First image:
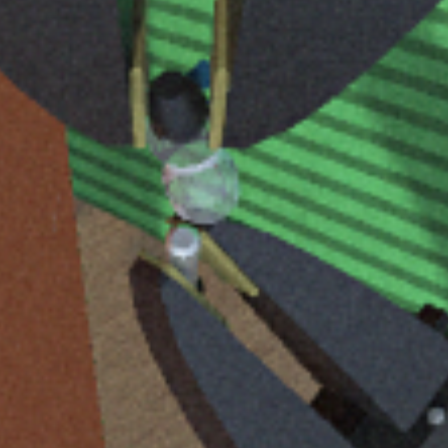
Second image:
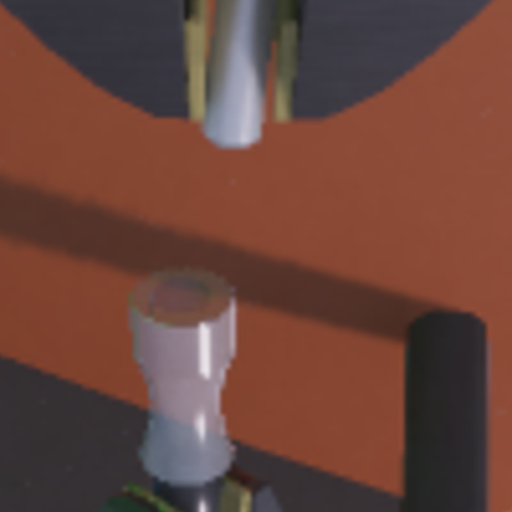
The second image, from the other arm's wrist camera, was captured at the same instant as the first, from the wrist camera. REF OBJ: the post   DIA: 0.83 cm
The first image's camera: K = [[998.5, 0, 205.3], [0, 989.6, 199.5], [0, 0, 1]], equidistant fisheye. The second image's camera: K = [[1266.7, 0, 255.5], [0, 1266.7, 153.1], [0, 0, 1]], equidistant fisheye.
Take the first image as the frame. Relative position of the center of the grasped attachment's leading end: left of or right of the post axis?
right

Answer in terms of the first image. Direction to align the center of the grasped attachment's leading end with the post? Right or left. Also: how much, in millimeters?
left, 4 mm

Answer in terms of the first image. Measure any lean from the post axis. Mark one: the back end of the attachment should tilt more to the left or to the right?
right

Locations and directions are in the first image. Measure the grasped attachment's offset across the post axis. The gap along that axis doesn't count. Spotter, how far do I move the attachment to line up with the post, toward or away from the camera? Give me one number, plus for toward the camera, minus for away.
+3 mm

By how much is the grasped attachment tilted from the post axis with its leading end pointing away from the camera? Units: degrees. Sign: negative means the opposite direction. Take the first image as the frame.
1

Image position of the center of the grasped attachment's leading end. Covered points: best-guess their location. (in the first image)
[204, 191]

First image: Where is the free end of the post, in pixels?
[182, 238]

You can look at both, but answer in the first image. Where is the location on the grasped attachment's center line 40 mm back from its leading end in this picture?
[178, 109]

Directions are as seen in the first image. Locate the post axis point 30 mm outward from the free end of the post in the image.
[184, 190]

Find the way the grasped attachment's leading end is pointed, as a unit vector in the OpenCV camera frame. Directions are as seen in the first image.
[0.11, 0.35, 0.93]

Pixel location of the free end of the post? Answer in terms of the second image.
[229, 141]

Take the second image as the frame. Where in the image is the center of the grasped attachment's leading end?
[182, 295]

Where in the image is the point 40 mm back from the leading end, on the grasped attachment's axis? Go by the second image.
[188, 493]

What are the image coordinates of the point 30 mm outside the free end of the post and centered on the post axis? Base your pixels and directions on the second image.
[208, 328]

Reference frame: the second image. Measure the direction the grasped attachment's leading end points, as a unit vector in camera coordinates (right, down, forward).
[0.01, -0.88, -0.48]

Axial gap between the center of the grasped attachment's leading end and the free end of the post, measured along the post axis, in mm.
24 mm

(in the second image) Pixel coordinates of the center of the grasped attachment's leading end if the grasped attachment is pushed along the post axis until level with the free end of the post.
[197, 143]

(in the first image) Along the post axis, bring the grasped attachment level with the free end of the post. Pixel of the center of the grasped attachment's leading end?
[201, 229]
